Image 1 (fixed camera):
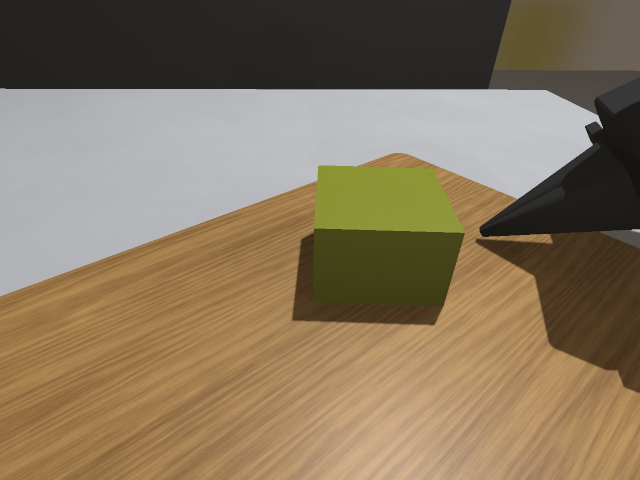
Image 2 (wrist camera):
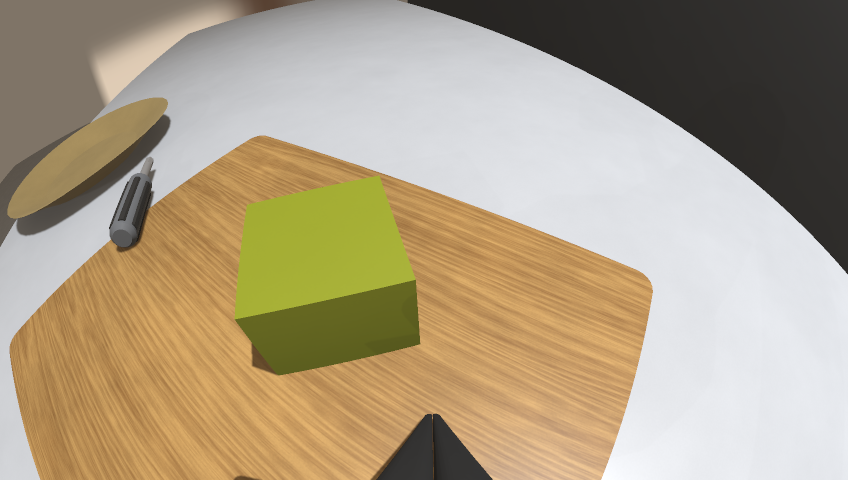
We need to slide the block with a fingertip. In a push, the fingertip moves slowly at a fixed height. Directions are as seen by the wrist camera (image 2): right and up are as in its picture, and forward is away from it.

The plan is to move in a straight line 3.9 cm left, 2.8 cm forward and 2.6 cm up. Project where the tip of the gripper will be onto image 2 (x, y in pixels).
[333, 321]

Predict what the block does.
It slides, and turns clockwise by about 10° (seen from above).

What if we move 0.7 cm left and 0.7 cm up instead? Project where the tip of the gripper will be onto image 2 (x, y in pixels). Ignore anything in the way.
[409, 399]

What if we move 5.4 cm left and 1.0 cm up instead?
[272, 383]

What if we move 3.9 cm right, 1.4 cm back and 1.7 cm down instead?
[552, 473]
